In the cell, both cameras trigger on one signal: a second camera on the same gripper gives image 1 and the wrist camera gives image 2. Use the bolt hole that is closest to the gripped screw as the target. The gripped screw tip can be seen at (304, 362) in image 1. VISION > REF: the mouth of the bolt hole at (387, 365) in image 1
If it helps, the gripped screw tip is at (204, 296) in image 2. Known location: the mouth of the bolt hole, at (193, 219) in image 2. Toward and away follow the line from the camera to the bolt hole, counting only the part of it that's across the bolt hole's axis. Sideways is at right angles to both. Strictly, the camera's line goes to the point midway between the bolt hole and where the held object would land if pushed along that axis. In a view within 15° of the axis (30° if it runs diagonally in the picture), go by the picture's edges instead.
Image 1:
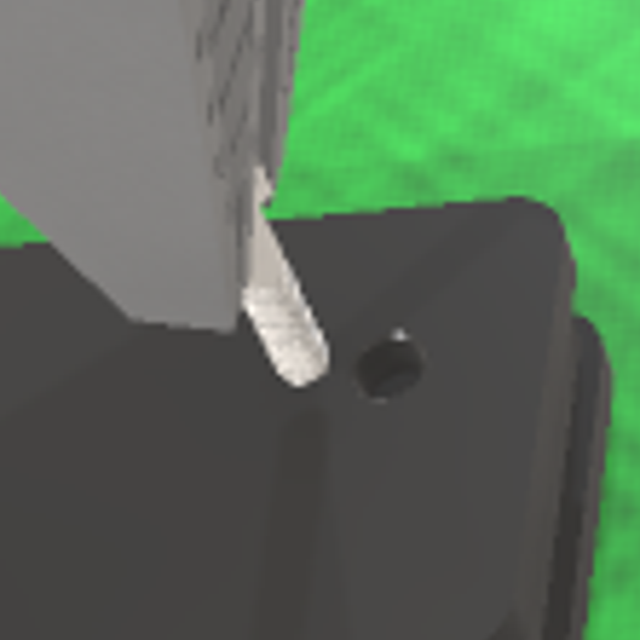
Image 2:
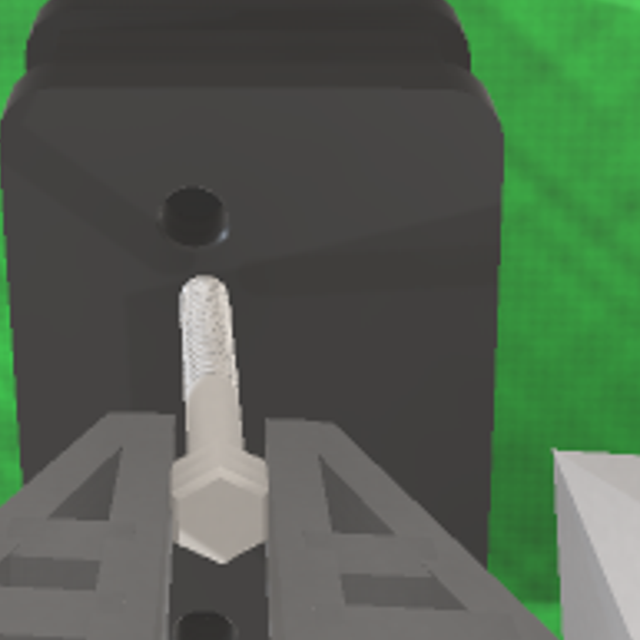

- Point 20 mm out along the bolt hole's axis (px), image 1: (296, 174)
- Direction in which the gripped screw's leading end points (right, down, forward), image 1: [0.22, 0.53, 0.82]
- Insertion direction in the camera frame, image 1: [0.27, 0.59, 0.76]
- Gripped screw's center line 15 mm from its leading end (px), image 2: (214, 439)
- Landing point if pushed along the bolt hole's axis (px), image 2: (204, 279)
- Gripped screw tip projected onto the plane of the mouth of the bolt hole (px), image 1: (313, 379)
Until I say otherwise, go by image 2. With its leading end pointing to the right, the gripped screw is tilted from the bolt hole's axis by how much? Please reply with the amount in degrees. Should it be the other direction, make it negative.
-4
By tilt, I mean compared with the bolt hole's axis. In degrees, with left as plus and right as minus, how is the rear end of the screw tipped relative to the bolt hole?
-4°
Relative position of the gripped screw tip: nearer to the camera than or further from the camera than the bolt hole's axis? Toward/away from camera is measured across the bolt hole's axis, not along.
Further
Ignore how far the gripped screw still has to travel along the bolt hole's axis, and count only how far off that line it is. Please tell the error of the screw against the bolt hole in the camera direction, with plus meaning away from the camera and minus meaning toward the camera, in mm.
+5.6 mm
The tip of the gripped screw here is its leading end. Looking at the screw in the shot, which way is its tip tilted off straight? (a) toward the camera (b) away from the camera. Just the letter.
b
